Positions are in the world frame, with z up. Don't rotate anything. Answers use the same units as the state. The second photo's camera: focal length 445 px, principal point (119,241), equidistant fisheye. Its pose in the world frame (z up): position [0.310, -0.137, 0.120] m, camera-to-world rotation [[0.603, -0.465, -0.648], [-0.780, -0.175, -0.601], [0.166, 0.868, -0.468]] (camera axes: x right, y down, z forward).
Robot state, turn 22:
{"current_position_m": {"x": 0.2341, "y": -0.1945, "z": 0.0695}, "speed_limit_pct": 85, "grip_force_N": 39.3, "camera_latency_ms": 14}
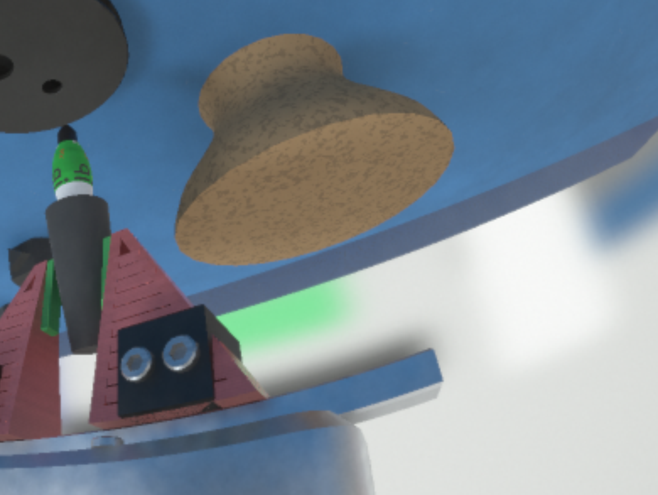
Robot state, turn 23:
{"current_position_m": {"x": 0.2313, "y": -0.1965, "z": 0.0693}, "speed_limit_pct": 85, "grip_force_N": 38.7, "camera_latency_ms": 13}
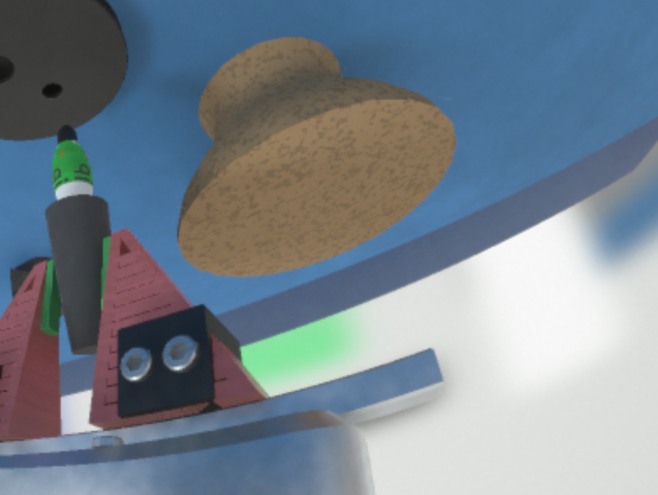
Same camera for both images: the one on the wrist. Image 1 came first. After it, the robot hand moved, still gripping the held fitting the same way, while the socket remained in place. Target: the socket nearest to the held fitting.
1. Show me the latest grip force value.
38.7 N

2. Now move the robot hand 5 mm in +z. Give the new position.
{"x": 0.2313, "y": -0.1965, "z": 0.0743}

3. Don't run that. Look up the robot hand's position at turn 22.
{"x": 0.2341, "y": -0.1945, "z": 0.0695}
